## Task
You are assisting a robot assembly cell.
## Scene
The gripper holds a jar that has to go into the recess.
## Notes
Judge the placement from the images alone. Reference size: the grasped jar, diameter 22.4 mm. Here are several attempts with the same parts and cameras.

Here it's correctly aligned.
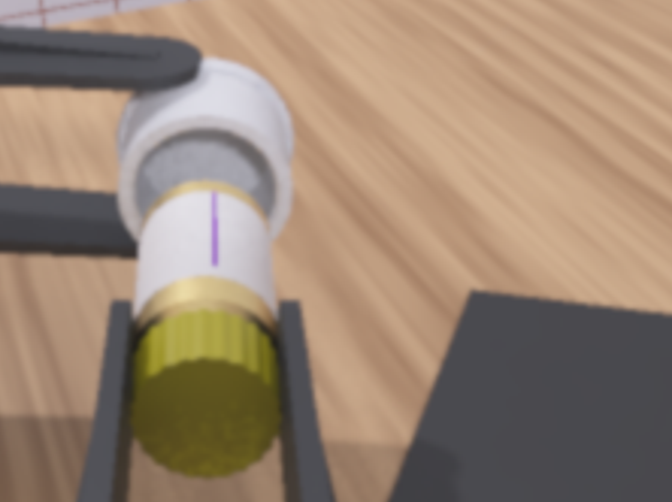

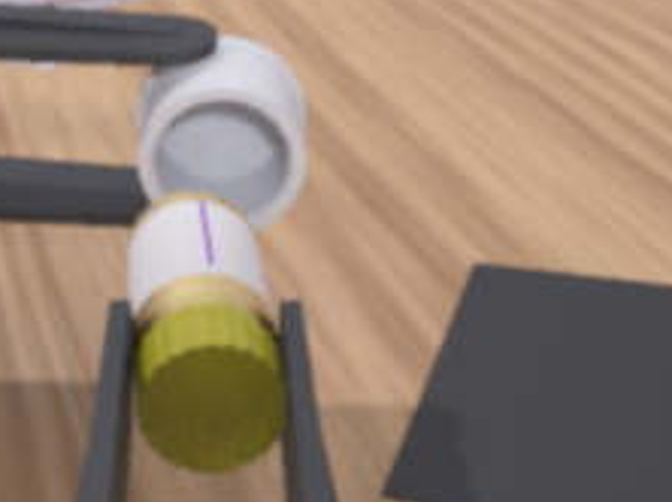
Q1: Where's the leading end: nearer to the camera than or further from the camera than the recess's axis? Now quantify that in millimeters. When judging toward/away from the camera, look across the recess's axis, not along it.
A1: 2 mm further

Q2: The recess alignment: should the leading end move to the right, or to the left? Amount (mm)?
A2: 6 mm right

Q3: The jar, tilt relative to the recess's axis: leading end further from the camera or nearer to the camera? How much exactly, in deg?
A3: 4 degrees further

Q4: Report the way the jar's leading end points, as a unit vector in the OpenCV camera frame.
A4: [-0.04, -0.37, 0.93]

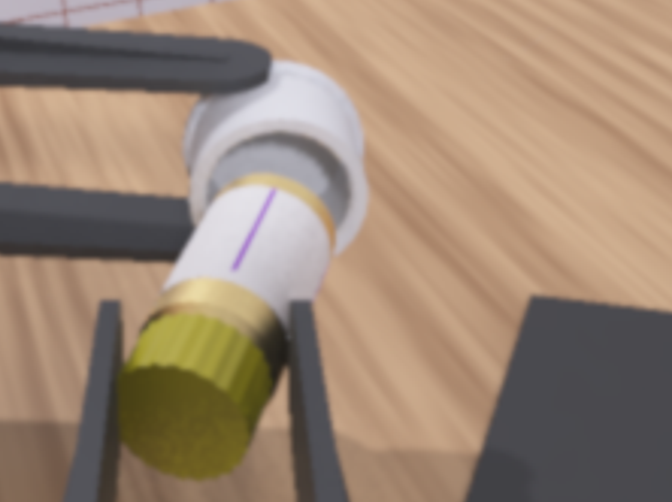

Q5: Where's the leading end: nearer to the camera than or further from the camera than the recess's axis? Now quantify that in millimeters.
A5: 2 mm nearer

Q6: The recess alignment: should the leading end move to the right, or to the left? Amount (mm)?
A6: 1 mm right

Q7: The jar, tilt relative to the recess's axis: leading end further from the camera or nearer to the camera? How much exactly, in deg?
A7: 3 degrees nearer

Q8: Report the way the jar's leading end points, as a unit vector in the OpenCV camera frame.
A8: [0.33, -0.49, 0.81]

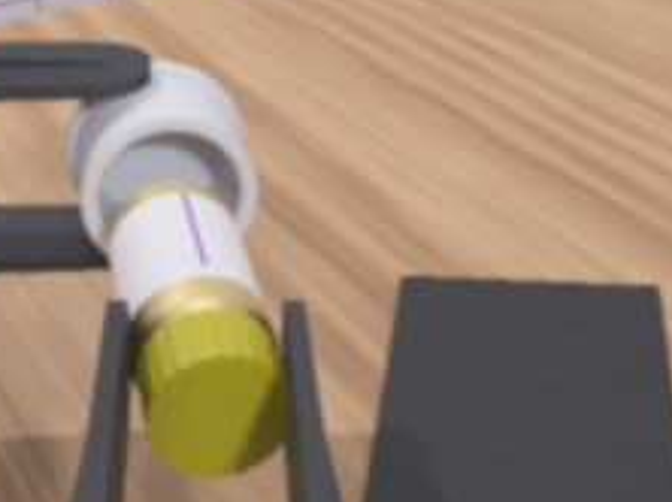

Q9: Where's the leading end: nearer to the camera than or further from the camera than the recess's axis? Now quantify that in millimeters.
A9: 1 mm further

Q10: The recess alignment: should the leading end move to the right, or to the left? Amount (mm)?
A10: 2 mm right

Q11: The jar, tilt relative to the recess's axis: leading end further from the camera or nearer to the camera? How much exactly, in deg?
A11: 0 degrees

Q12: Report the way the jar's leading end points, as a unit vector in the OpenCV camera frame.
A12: [-0.13, -0.43, 0.89]

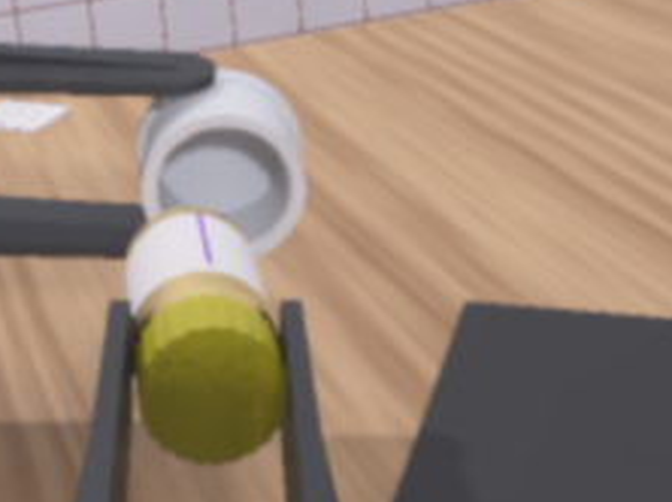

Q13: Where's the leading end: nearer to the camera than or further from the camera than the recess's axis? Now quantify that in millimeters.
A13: 0 mm

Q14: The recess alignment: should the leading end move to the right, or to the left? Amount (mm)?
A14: 8 mm right

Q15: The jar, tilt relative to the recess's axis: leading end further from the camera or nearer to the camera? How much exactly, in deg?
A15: 6 degrees further

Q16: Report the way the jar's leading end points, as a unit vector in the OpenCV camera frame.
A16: [-0.05, -0.27, 0.96]

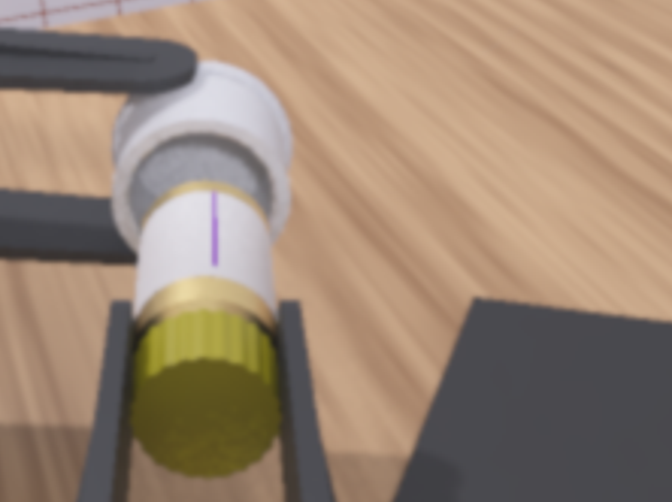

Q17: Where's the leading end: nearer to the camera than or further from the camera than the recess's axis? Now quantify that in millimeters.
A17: 2 mm further

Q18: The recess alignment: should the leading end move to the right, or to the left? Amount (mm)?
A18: 1 mm left

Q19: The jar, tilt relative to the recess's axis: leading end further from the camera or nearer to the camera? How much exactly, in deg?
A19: 0 degrees

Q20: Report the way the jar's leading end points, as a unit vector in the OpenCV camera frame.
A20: [0.02, -0.44, 0.90]

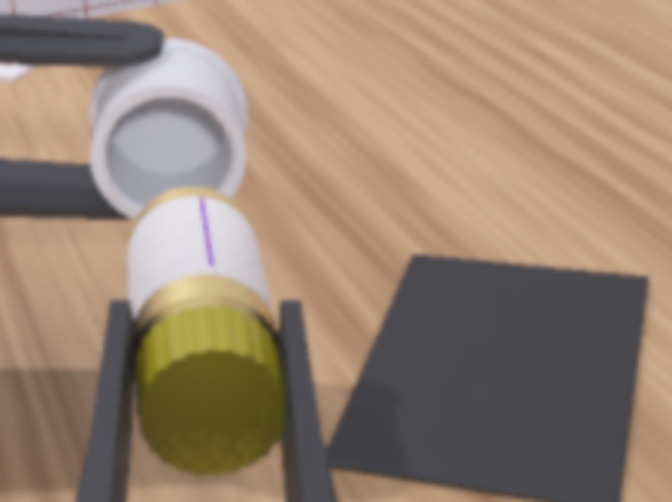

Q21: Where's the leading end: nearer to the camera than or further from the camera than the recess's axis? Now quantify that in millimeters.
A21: 5 mm nearer

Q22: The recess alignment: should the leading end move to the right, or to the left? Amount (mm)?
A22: 4 mm left

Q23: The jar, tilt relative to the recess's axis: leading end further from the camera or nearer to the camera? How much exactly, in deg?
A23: 2 degrees further

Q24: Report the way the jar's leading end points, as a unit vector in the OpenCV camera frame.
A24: [-0.04, -0.40, 0.92]

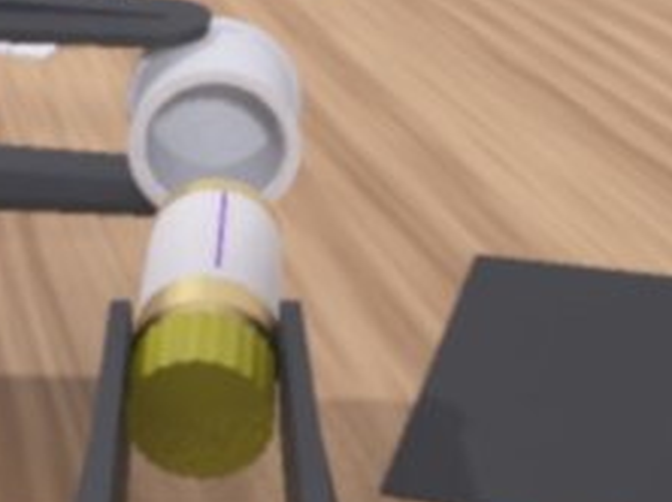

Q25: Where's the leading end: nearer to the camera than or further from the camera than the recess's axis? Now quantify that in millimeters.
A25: 6 mm further

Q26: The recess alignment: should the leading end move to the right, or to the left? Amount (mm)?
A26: 0 mm

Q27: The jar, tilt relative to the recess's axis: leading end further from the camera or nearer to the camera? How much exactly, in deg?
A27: 1 degree nearer

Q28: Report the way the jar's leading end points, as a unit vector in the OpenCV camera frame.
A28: [0.08, -0.45, 0.89]
